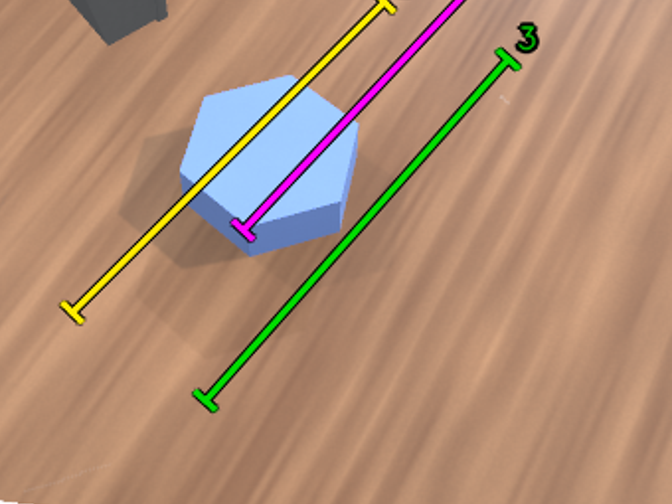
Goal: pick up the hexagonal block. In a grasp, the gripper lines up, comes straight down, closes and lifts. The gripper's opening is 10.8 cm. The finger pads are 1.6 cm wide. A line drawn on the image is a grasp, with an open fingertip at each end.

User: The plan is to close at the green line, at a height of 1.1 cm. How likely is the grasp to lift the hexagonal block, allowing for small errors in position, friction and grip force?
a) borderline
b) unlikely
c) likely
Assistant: b
